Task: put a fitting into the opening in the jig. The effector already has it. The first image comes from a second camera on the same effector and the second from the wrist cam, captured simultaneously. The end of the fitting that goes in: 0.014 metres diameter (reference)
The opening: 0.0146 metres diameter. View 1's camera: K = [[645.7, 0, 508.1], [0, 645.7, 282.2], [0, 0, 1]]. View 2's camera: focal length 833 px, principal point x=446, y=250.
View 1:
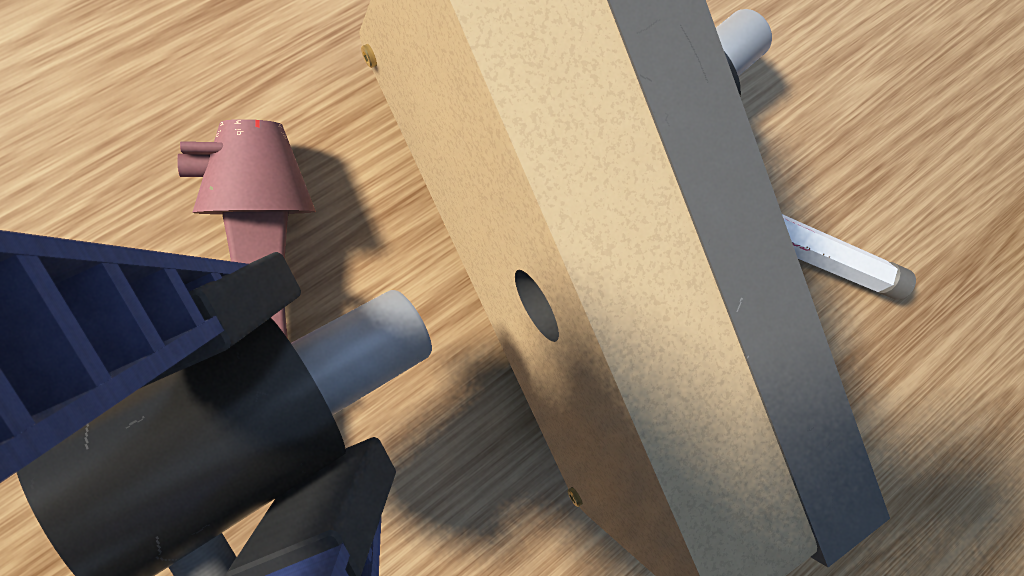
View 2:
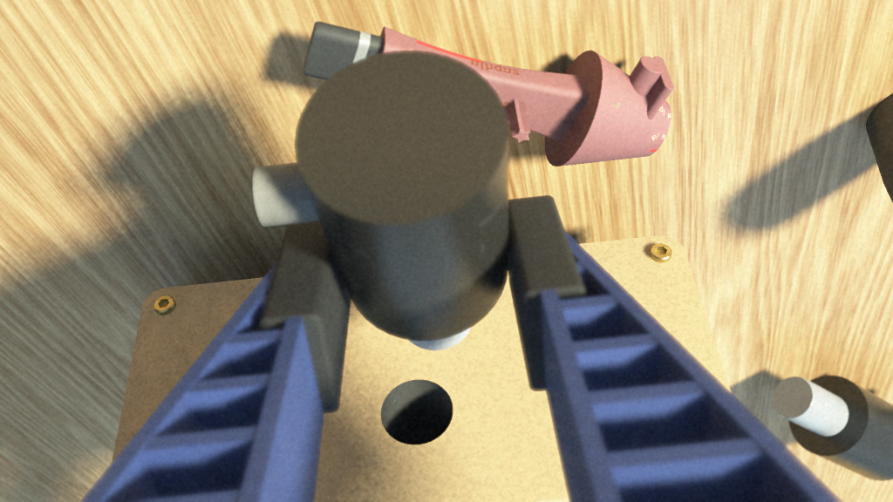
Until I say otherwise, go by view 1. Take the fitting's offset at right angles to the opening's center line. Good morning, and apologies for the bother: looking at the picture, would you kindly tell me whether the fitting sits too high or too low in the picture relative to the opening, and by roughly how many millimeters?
Too high, by 7.9 mm

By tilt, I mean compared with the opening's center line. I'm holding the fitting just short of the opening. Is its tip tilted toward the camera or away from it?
Away from the camera.

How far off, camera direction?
6.5 mm too far from the camera.

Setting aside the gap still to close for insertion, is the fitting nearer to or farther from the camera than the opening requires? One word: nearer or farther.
farther

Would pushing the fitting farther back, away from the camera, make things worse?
Yes

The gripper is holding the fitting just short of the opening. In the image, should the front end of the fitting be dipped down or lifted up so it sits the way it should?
down

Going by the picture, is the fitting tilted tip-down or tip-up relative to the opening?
tip-up

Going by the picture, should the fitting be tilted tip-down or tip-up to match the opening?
tip-down
